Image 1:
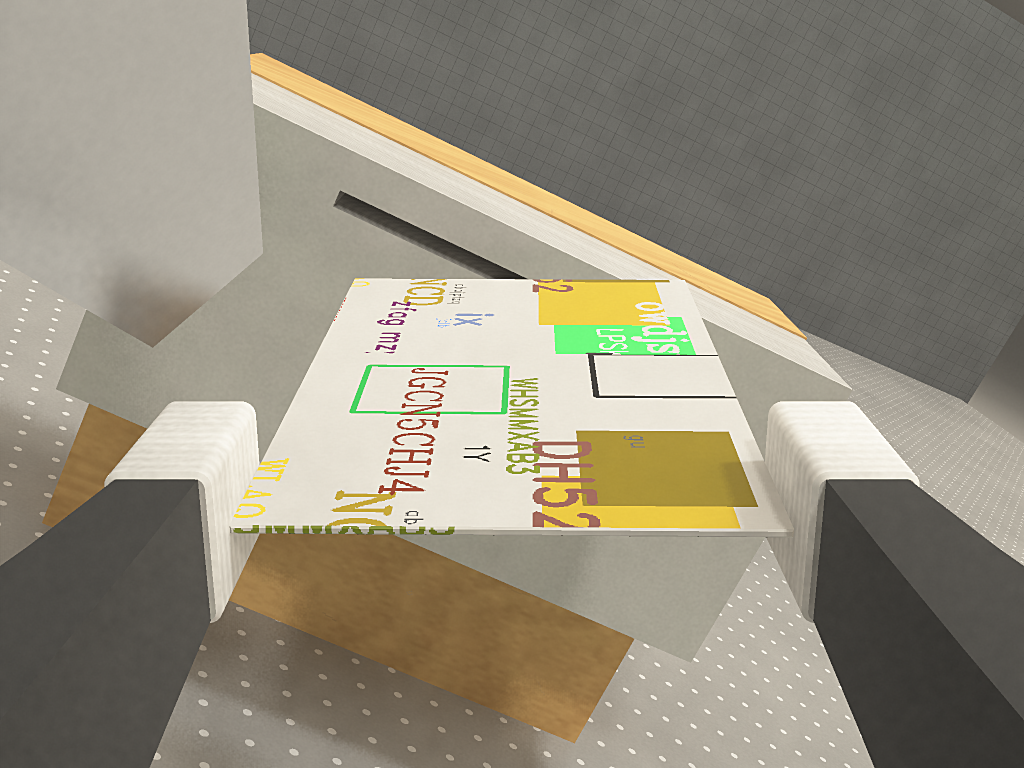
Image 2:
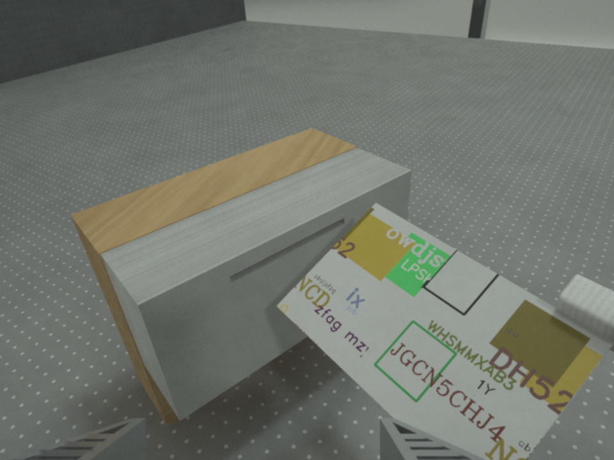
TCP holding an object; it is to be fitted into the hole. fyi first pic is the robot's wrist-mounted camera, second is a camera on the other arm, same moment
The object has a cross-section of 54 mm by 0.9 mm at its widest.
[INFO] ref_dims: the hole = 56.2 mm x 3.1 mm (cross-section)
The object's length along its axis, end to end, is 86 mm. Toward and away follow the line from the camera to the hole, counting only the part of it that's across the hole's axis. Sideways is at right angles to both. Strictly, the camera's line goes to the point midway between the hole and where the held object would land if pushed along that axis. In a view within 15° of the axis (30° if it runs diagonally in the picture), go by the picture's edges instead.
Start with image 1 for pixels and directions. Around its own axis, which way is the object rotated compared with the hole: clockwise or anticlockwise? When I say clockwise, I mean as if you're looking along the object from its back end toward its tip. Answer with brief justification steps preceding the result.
Across its tip, its midline runs from [363, 280] to [676, 282]
Matched to the hole, that would run from [376, 214] to [657, 346]
So it's rolled about 26° anticlockwise
Final answer: Anticlockwise
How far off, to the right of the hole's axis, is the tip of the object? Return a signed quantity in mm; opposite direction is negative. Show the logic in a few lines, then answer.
Tip at [519, 281], hole at [483, 267]
Gap along the axis ≈ 15.3 mm
Pushed straight in, it lands at [518, 263]
Its miss has a component of 35.0 px to the right
Scale that way ≈ 5.67 px/mm
Offset = 35.0 / 5.67 = 6.2 mm
Final answer: +6.2
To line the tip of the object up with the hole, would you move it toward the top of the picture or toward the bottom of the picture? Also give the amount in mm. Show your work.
Tip at [519, 281], hole at [483, 267]
Gap along the axis ≈ 15.3 mm
Pushed straight in, it lands at [518, 263]
Its miss has a component of 4.2 px toward the top of the picture
Scale that way ≈ 5.58 px/mm
Offset = 4.2 / 5.58 = 0.8 mm
Final answer: 0.8 mm down
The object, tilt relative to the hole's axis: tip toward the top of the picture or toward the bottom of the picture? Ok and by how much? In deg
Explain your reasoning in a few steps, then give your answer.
Tip at [519, 281]
50 mm back along its center line: [515, 393]
If it were straight, that would be at [526, 367]
The difference has a component of 26.2 px toward the bottom of the picture
At about 7.73 px/mm, that's 26.2 / 7.73 = 3.4 mm
Its back end leans asin(3.4 / 50) = 4° that way, so its tip points toward the top of the picture
Final answer: 4 deg up
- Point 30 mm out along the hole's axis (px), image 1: [480, 307]
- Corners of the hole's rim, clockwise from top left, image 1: [340, 190], [628, 326], [620, 341], [332, 206]
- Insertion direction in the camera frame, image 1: [-0.01, -0.30, 0.95]
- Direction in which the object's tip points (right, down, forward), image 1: [0.02, -0.36, 0.93]
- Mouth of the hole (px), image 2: [291, 248]
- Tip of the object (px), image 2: [327, 253]
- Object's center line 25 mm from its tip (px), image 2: [377, 290]
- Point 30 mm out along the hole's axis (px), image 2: [344, 285]
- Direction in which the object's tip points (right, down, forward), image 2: [-0.64, -0.47, 0.61]
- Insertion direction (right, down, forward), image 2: [-0.63, -0.41, 0.66]
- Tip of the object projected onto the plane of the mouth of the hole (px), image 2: [301, 235]
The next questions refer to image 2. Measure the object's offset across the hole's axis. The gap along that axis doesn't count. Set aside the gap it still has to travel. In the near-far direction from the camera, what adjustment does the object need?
Move it nearer the camera.
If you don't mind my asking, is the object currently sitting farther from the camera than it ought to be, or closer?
farther
